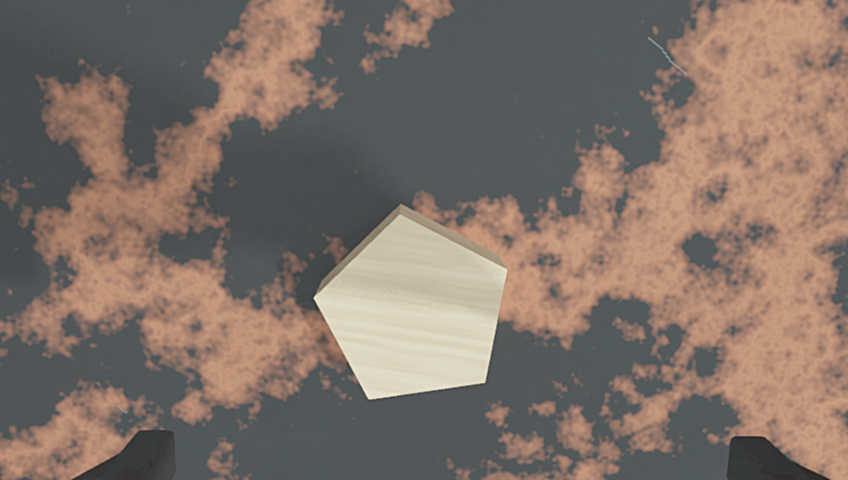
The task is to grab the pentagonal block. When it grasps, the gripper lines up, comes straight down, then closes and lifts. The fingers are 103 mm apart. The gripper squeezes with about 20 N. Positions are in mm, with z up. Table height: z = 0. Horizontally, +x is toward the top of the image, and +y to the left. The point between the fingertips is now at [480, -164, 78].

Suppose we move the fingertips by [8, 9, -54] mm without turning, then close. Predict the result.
The fingers miss it, and close on air.
